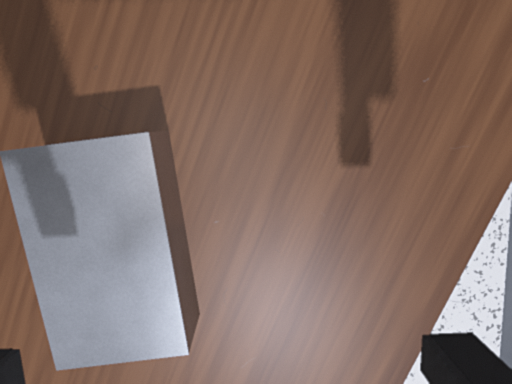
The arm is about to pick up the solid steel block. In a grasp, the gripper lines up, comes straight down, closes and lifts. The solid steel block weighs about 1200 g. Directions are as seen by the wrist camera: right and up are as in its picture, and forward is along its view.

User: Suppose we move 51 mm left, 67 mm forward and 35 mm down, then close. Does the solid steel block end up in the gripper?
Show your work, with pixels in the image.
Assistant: Open fingertips: (7, 371) and (239, 362)
Their height above the table: 16 mm
Way in: clear.
Between the pads: nothing. They close 5 mm to the side of it.
Answer: No.
